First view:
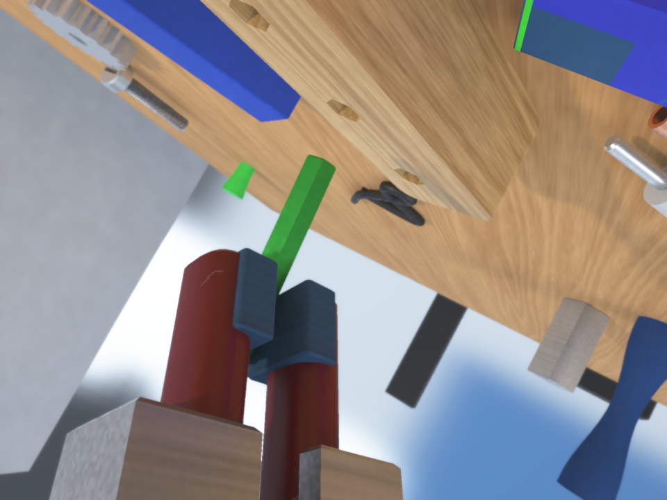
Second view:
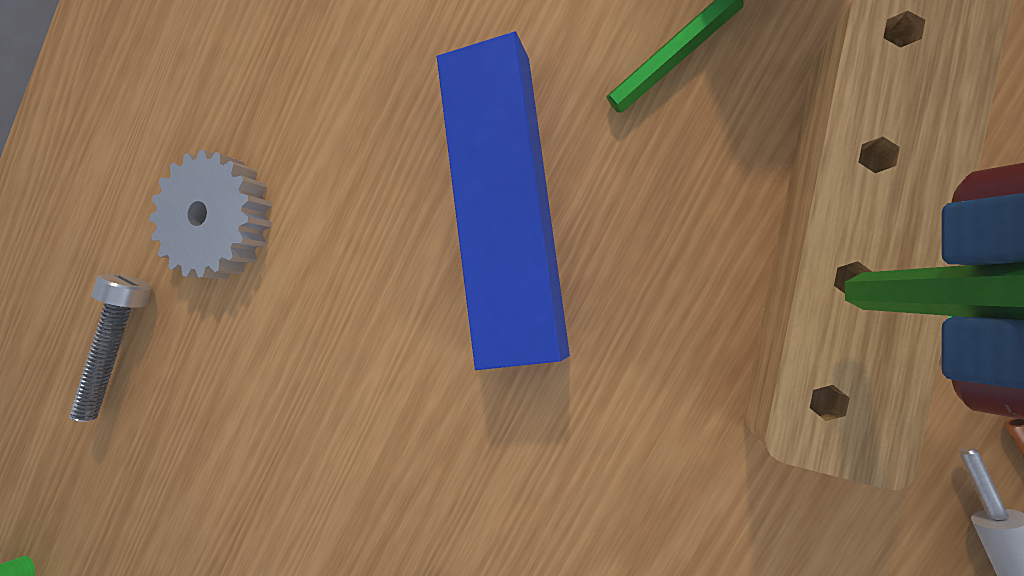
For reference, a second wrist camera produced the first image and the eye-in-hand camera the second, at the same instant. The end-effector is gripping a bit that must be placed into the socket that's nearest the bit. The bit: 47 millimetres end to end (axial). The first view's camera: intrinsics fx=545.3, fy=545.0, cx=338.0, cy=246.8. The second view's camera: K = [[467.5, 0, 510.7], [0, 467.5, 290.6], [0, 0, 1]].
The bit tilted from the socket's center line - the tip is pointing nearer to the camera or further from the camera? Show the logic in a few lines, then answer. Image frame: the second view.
Tip at (861, 291)
30 mm back along its center line: (970, 291)
If it were straight, that would be at (947, 284)
The difference has a component of 22.7 px further from the camera
At about 8.07 px/mm, that's 22.7 / 8.07 = 2.8 mm
Its rear end leans asin(2.8 / 30) = 5° that way, so its tip points nearer to the camera
=> nearer

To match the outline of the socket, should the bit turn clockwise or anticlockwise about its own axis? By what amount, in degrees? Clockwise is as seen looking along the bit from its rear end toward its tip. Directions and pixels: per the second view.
clockwise, 11°
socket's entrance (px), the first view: (343, 110)
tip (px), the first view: (321, 162)
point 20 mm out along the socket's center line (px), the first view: (298, 190)
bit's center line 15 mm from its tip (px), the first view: (293, 223)
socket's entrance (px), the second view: (854, 279)
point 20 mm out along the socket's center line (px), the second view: (897, 273)
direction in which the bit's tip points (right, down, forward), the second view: [0.19, 0.00, 0.98]
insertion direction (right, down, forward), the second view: [0.28, 0.04, 0.96]
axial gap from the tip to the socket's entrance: 11.4 mm
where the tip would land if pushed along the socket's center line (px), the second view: (840, 292)
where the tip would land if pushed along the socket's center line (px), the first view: (346, 118)

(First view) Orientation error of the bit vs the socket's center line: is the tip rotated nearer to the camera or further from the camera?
further

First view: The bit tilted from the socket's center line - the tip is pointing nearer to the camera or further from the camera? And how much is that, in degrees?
further, 4°
